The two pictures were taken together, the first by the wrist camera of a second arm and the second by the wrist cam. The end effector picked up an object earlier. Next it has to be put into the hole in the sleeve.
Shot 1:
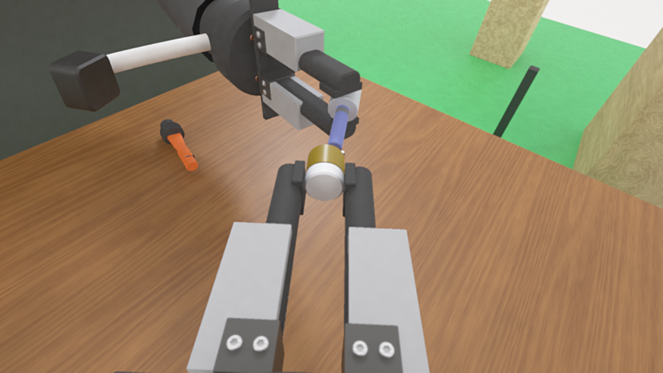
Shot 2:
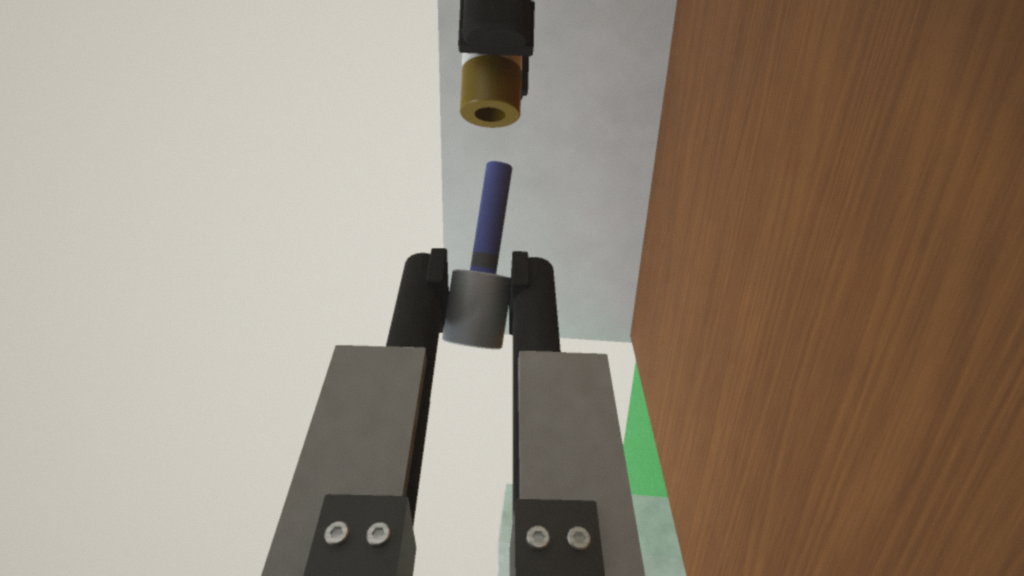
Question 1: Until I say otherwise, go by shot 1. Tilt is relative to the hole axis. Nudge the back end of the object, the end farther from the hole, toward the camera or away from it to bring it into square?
Away from it
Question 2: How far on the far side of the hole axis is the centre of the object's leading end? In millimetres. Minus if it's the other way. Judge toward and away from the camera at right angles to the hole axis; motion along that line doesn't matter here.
3.7
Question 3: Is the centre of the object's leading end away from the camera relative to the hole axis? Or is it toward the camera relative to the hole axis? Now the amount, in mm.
3.7 mm away
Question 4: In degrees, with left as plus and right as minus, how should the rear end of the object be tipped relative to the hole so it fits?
+6°
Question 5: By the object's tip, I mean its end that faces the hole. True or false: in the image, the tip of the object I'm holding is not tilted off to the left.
False
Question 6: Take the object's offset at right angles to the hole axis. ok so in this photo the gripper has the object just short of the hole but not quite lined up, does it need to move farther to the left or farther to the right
farther to the left
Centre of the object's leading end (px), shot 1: [334, 148]
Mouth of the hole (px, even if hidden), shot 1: [326, 158]
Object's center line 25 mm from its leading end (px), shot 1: [340, 122]
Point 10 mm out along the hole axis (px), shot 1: [327, 148]
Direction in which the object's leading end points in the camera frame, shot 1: [-0.15, 0.74, -0.65]
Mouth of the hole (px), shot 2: [490, 114]
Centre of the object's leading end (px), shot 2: [499, 164]
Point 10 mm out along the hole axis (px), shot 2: [488, 143]
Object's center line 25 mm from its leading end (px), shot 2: [488, 237]
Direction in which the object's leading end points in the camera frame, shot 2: [0.15, -0.99, 0.04]
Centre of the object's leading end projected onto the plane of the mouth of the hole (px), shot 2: [501, 121]
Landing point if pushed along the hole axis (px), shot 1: [333, 164]
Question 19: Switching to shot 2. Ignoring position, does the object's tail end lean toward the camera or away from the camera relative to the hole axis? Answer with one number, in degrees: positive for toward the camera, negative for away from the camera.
-7
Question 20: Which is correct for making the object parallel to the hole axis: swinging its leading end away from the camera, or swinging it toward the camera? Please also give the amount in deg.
7° away
